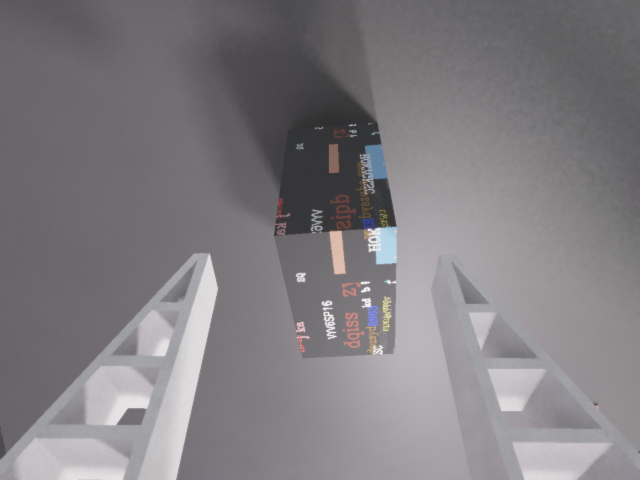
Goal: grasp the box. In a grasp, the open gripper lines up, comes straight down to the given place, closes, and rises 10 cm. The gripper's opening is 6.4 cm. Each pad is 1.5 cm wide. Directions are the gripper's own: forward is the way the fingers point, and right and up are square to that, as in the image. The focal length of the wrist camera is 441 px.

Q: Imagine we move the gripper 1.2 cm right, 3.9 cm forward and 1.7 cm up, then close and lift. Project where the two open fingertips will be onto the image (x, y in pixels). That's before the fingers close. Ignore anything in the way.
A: [263, 150] and [458, 150]

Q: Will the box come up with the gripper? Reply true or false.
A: false
